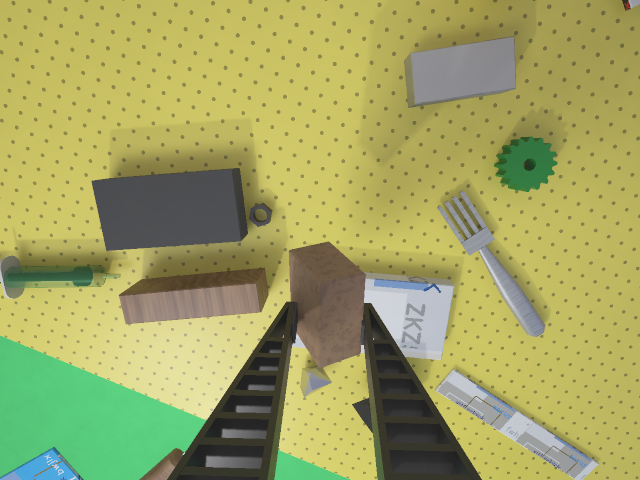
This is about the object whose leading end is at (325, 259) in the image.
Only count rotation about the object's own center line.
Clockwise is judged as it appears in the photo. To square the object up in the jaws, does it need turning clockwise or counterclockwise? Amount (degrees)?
27° clockwise
